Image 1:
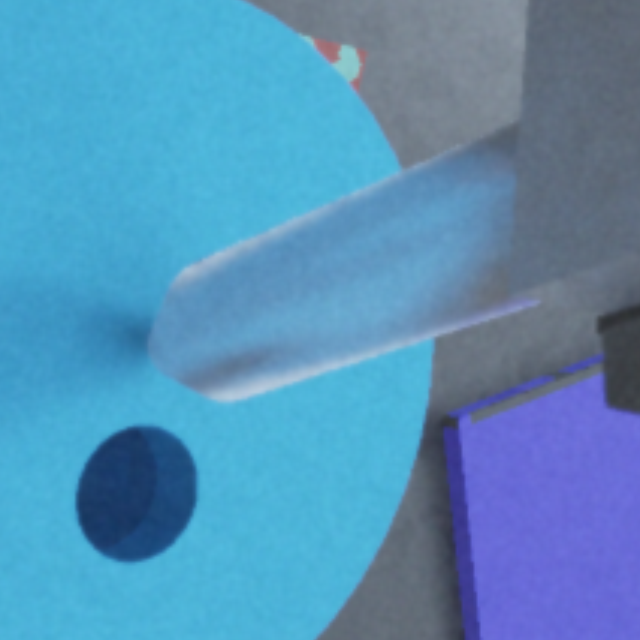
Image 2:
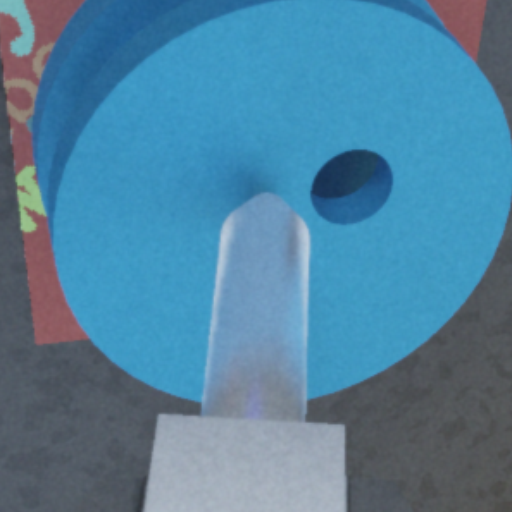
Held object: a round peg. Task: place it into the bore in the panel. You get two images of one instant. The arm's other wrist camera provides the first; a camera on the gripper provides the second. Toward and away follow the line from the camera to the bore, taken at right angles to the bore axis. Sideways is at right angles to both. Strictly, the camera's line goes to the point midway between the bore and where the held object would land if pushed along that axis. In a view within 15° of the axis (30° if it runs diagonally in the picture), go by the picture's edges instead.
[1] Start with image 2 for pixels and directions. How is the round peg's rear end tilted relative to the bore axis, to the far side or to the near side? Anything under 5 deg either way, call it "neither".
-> Near side

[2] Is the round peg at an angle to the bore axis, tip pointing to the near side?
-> No

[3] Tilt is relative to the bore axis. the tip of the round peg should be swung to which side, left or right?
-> left

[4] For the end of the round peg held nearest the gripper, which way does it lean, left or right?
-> left

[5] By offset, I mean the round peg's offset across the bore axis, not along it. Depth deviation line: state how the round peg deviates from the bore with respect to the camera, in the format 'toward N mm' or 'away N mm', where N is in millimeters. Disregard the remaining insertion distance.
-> toward 4.0 mm

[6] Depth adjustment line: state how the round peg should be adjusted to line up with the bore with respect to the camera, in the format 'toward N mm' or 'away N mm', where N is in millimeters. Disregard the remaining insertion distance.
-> away 4.0 mm
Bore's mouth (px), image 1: (137, 494)
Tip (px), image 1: (175, 347)
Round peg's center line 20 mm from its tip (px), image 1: (357, 278)
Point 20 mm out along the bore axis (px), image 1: (300, 537)
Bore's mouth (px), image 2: (352, 187)
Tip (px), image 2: (267, 209)
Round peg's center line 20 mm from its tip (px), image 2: (259, 320)
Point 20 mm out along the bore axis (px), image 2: (407, 289)
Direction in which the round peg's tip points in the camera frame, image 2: [0.00, -0.71, 0.70]
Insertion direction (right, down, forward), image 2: [-0.28, -0.69, 0.67]
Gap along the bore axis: 1.8 mm
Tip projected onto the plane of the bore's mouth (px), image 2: (263, 200)
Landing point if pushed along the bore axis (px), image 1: (161, 345)

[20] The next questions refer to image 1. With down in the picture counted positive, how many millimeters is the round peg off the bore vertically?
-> -10.5 mm

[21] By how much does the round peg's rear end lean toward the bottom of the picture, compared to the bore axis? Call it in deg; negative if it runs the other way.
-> -16

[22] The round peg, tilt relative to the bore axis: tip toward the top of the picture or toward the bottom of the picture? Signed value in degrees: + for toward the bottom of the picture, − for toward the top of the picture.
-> +16
